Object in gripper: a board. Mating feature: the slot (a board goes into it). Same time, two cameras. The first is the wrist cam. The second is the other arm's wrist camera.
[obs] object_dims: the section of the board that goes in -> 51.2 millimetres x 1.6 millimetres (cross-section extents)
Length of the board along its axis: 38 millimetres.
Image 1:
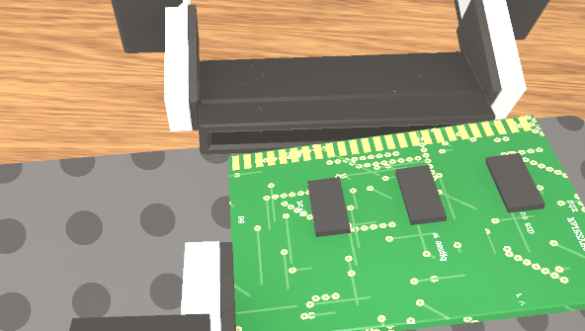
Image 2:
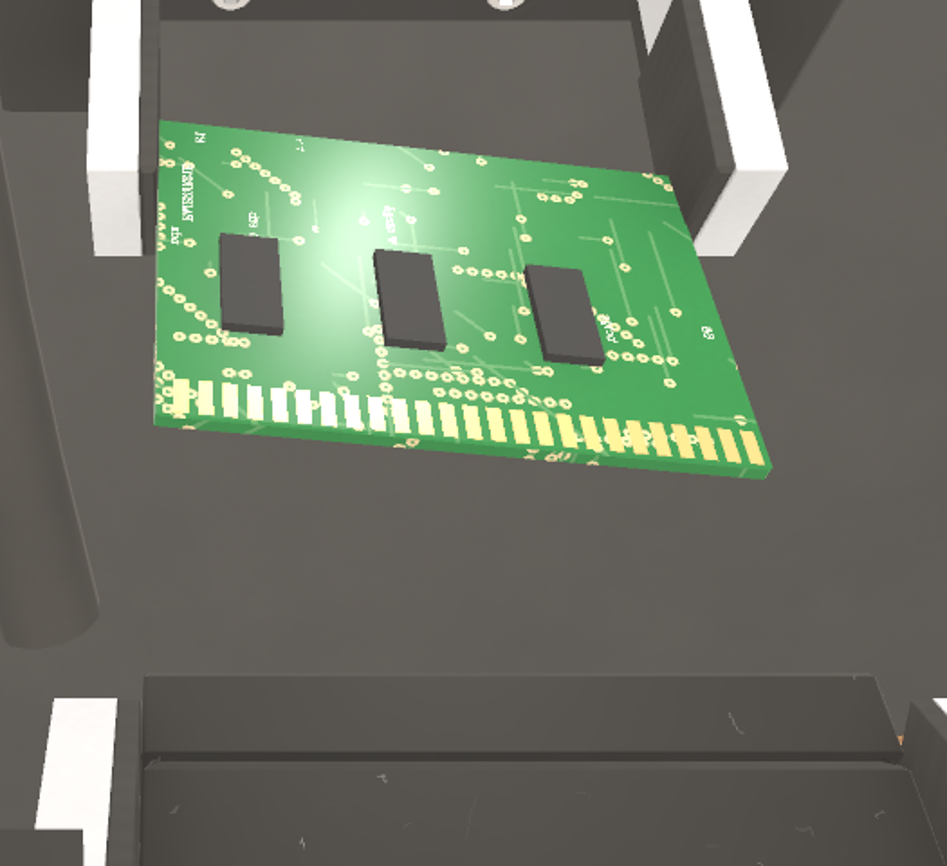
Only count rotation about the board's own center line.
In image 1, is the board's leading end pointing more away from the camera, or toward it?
away
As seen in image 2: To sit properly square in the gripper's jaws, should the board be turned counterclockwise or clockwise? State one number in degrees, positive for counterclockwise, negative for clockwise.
8
